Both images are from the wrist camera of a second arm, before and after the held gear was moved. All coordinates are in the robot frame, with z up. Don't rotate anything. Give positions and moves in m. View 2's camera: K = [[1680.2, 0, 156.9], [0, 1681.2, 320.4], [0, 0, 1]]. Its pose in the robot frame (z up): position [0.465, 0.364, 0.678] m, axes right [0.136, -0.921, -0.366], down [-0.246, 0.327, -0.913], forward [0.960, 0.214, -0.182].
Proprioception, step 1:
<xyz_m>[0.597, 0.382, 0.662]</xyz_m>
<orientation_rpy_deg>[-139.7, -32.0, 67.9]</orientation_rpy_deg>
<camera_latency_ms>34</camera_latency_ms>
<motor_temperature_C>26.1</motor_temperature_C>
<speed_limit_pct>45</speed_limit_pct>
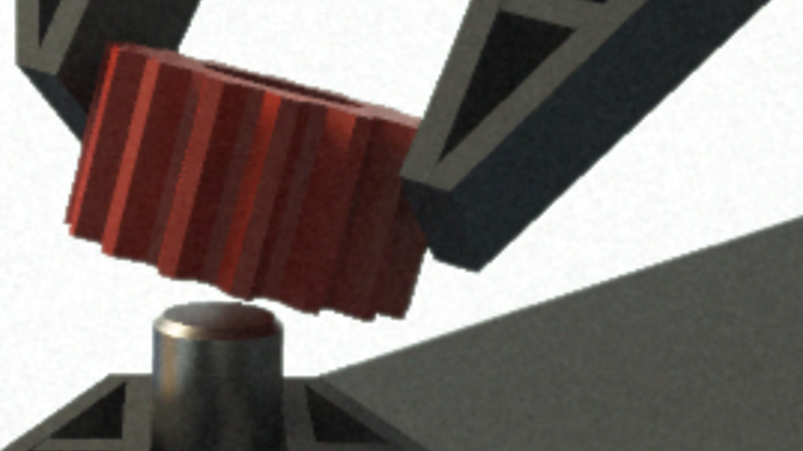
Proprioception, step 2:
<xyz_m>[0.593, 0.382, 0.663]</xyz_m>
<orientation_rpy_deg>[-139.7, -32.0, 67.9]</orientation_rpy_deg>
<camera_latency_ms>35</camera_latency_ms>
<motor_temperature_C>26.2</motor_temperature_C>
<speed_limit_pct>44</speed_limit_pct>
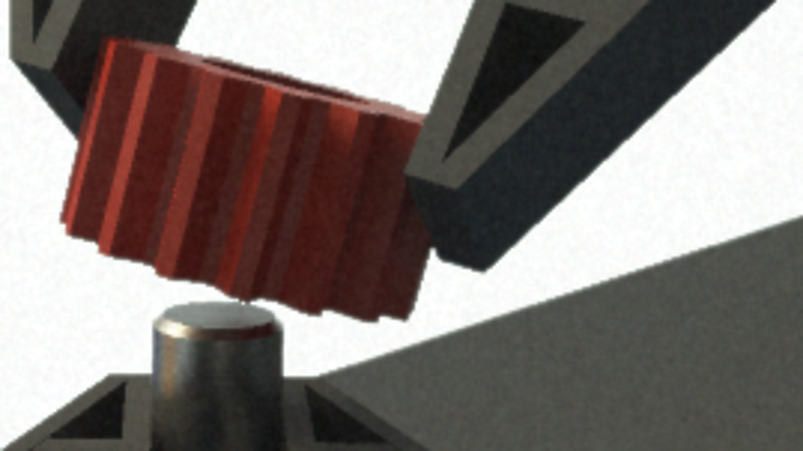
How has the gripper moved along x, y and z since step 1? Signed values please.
[-0.004, 0.000, 0.001]
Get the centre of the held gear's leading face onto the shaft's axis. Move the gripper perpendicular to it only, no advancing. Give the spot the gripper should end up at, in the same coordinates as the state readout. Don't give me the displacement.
[0.594, 0.383, 0.664]
